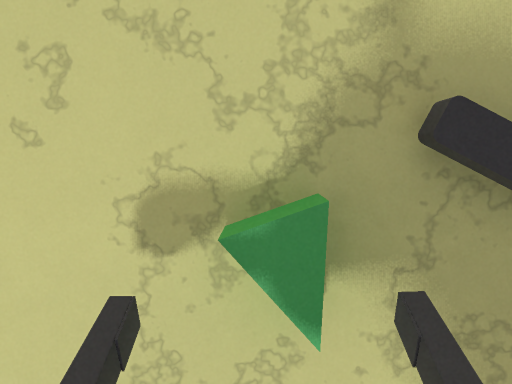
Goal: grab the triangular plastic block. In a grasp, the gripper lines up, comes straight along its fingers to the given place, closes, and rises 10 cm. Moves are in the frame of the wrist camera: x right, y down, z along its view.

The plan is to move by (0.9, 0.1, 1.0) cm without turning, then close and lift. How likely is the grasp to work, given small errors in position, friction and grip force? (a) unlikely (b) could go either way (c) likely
b

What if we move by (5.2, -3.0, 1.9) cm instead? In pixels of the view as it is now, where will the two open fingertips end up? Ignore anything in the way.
(269, 229) and (502, 225)

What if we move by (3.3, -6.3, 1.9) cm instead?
(226, 156) and (458, 150)
